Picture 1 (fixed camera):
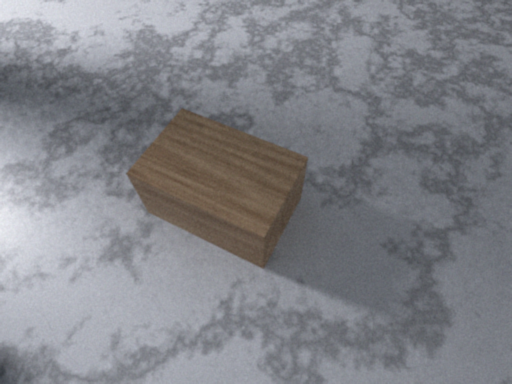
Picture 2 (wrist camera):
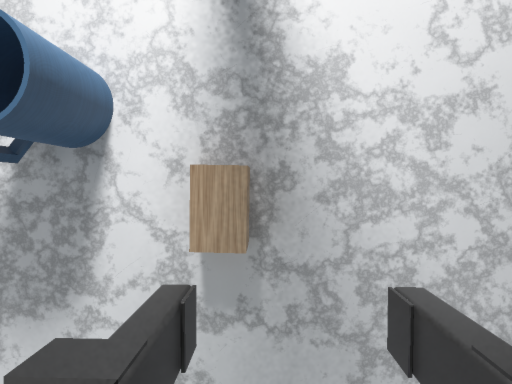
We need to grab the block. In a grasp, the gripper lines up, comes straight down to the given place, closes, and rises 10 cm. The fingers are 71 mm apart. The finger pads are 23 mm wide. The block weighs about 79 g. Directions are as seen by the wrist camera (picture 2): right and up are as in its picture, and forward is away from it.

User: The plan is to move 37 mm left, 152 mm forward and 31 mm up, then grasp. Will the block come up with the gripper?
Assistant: Yes
